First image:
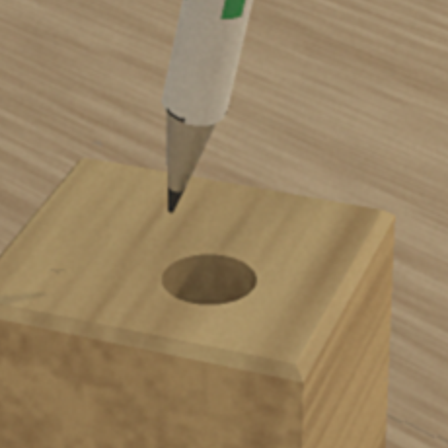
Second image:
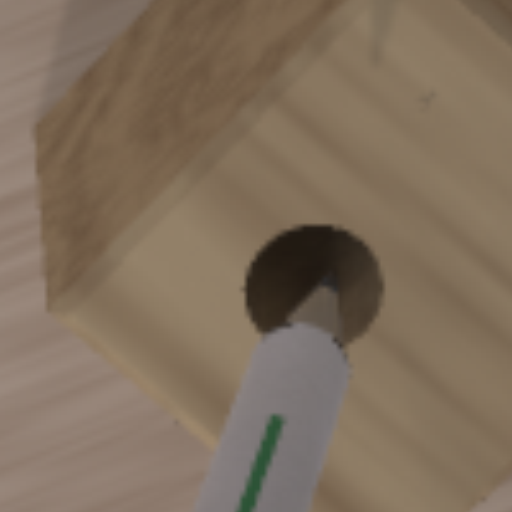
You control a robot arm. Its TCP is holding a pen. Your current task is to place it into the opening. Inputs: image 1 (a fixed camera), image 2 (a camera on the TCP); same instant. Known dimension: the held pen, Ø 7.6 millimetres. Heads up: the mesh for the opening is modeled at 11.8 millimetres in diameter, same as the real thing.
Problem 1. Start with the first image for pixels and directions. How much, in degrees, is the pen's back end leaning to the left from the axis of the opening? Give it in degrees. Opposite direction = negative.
-9.9
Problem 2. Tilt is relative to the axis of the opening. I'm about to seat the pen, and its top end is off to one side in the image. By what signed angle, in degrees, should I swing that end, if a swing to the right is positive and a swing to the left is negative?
-9.9°
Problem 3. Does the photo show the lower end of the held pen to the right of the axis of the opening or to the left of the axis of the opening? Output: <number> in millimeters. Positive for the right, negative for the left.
-4.6
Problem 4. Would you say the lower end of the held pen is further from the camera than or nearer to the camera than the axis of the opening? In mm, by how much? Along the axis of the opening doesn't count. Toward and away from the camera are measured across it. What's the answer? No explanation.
1.7 mm nearer
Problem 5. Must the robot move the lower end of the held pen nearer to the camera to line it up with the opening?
No
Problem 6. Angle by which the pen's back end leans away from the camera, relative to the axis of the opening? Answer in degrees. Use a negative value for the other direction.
-11.4
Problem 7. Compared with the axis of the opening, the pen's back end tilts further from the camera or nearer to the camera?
Nearer
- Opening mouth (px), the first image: (209, 279)
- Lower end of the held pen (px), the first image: (170, 210)
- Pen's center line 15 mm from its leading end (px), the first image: (192, 115)
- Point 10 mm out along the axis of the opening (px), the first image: (208, 208)
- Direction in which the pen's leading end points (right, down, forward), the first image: [-0.13, 0.78, 0.61]
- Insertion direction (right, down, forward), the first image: [0.04, 0.90, 0.44]
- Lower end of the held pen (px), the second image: (331, 278)
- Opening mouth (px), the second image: (313, 290)
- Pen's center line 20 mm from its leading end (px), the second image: (293, 387)
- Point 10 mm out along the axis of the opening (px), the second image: (326, 332)
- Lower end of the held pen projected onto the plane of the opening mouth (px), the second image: (317, 235)
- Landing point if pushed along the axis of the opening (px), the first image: (171, 286)
